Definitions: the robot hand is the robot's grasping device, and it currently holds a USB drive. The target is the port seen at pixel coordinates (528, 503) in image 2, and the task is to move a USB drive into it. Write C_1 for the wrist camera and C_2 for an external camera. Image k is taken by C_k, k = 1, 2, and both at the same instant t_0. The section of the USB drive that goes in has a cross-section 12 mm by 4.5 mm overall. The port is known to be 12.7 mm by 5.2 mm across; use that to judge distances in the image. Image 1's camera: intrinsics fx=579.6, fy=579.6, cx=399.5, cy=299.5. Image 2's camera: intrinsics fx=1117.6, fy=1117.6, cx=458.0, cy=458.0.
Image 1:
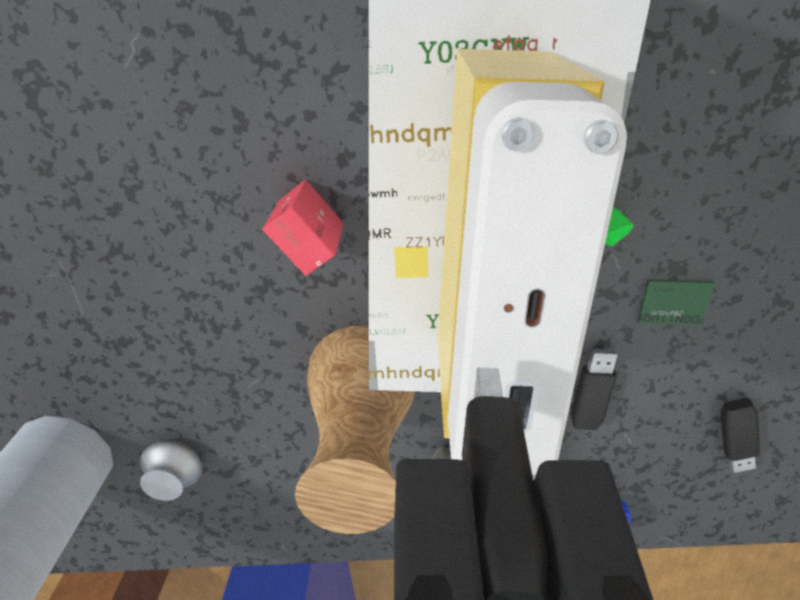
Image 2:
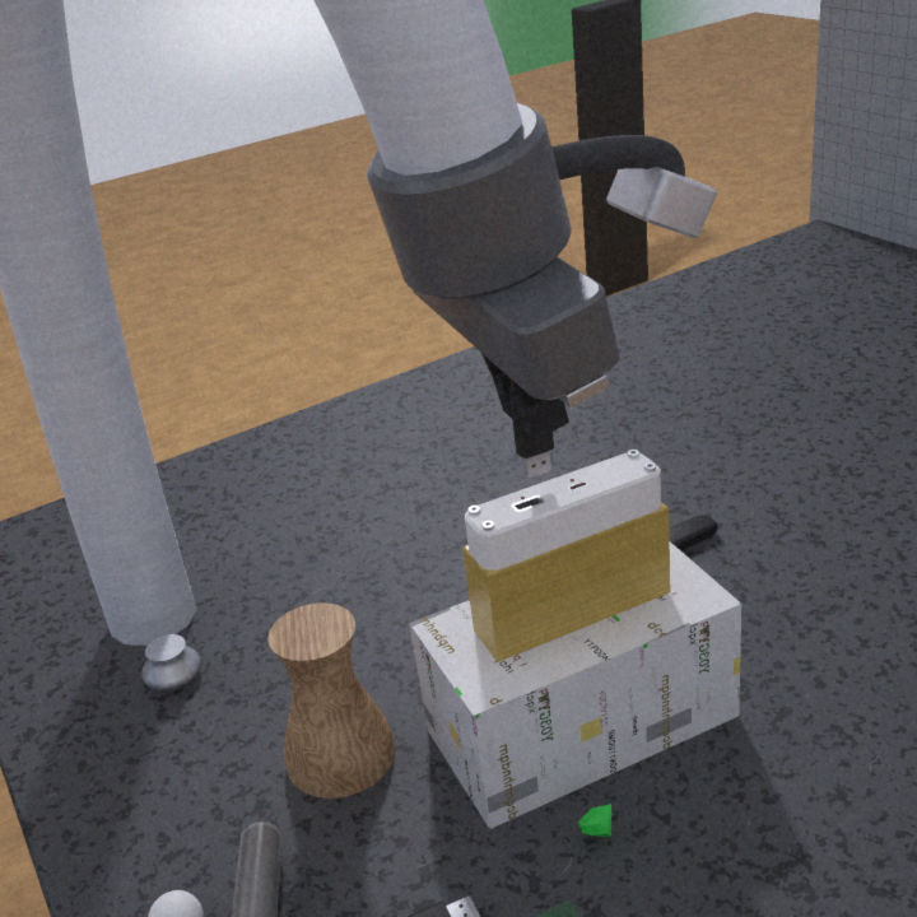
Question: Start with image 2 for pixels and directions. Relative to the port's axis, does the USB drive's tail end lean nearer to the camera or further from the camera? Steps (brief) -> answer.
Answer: Leading end at (537, 472)
10 mm back along its center line: (535, 454)
If it were straight, that would be at (536, 454)
The difference has a component of 0.4 px further from the camera
At about 1.13 px/mm, that's 0.4 / 1.13 = 0.4 mm
Its tail end leans asin(0.4 / 10) = 2° that way, so its leading end points nearer to the camera
So: Further
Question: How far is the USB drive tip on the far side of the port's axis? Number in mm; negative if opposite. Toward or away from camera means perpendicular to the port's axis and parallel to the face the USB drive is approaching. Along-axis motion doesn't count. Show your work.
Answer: Image 2: leading end at (537, 472), port at (528, 503)
Image 1: leading end at (485, 390), port at (518, 407)
Let g be the gap along the axis, d the offset away from image 2's camera, and s the offset to the right in image 2
s ≈ 5.7 mm
In image 2 it looks 13.8 mm out along the axis: 0.83 g + 0.56 d = 13.8
In image 1 it looks -4.8 mm out along the axis: 0.66 g - 0.51 d - 0.55 s = -4.8
Solving: g = 7.7 mm, d = 13.2 mm
So: 13.2
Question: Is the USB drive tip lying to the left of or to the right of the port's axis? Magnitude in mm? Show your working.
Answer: Leading end at (537, 472), port at (528, 503)
Gap along the axis ≈ 7.8 mm
Pushed straight in, it lands at (539, 486)
Its miss has a component of 12.3 px to the right
Scale that way ≈ 2.16 px/mm
Offset = 12.3 / 2.16 = 5.7 mm
So: 5.7 mm right
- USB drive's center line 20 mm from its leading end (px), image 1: (493, 461)
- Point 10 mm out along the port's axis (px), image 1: (526, 438)
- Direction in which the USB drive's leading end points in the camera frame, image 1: [0.06, -0.49, 0.87]
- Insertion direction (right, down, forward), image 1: [0.02, -0.49, 0.87]
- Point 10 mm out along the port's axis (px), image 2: (526, 485)
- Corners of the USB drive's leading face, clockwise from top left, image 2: (524, 474), (546, 466), (551, 470), (528, 478)
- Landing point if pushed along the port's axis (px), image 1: (481, 368)
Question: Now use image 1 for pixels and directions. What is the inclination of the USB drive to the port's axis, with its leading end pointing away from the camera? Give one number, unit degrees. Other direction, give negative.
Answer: 1
